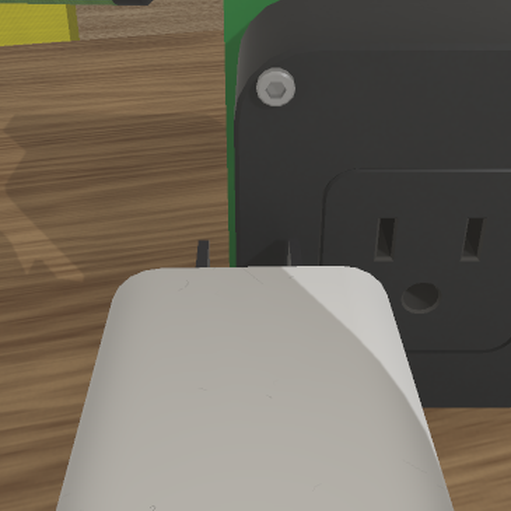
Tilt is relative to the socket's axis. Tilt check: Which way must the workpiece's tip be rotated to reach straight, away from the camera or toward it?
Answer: The tip must be rotated 2° toward the camera.
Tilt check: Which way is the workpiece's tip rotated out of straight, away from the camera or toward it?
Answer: The tip is rotated 2° away from the camera.
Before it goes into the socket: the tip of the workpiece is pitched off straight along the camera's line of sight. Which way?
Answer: Away from the lens
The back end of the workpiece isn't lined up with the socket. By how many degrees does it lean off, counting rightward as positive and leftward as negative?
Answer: +2°
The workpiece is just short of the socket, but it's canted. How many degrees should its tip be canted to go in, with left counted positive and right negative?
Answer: -2°
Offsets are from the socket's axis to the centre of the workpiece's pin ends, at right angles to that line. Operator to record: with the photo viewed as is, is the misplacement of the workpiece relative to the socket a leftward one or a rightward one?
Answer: Leftward
